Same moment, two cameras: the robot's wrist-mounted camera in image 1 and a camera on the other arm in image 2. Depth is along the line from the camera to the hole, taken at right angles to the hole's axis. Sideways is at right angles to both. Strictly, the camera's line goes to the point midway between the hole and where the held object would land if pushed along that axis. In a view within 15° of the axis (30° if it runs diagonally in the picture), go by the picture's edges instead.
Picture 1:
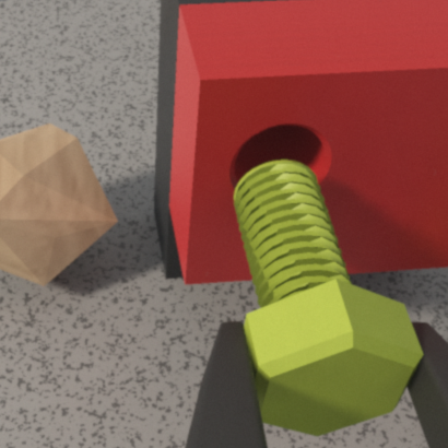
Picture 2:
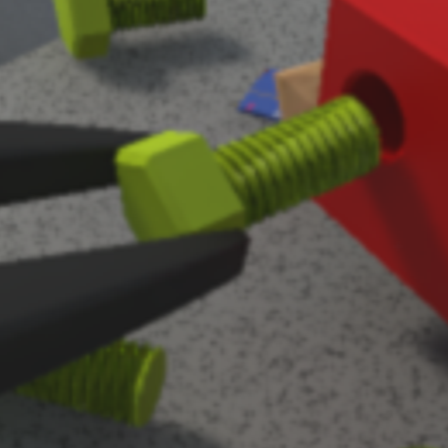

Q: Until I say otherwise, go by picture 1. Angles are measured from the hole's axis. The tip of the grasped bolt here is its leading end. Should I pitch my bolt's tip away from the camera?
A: Yes.
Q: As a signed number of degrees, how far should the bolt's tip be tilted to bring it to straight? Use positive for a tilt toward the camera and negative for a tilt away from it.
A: -4°
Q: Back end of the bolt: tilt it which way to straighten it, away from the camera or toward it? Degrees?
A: Toward the camera, 4°
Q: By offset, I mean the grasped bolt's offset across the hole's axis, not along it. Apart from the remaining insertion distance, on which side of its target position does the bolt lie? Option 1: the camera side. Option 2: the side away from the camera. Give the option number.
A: 2
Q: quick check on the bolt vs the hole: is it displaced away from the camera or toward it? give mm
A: away from the camera, 4 mm
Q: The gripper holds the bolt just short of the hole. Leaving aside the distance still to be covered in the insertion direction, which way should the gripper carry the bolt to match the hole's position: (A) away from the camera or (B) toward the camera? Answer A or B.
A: B
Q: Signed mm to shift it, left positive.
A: -3 mm
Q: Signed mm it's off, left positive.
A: 3 mm
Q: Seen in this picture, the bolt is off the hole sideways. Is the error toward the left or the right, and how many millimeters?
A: Toward the left, 3 mm
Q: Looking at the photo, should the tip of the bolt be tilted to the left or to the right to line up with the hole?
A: To the left.
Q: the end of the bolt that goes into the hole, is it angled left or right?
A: right
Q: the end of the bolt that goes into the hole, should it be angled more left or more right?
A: left
